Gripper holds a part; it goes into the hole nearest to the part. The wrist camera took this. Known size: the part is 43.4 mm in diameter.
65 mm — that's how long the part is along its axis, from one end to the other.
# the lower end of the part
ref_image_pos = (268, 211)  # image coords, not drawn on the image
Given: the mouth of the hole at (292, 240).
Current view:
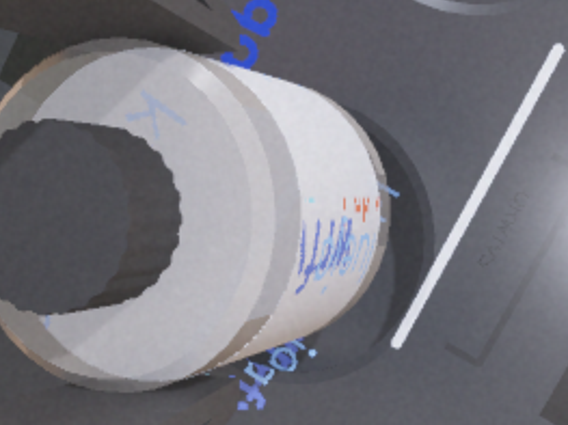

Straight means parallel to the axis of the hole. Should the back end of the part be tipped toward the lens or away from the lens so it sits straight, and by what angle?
Toward the lens, 2°

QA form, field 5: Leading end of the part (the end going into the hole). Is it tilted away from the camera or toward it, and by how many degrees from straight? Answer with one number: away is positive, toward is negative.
-2°

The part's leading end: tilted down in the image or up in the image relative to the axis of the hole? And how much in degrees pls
up, 2 deg

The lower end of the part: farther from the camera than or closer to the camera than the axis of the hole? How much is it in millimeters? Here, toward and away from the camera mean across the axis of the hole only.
farther, 1.3 mm

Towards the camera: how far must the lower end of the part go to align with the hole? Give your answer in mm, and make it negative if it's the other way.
1.3

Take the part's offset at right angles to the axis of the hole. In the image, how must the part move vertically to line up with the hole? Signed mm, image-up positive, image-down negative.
-4.8 mm

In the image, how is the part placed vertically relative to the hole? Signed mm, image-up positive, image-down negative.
+4.8 mm

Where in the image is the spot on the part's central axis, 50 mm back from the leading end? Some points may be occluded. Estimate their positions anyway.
(114, 215)

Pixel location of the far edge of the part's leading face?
(164, 208)

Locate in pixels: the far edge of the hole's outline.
(172, 235)

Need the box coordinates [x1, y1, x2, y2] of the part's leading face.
[165, 95, 381, 328]

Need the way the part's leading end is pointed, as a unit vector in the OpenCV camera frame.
[0.37, -0.01, 0.93]

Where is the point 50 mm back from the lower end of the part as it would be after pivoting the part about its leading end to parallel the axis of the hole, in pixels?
(127, 201)

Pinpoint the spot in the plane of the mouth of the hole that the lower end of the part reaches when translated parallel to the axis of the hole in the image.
(286, 212)
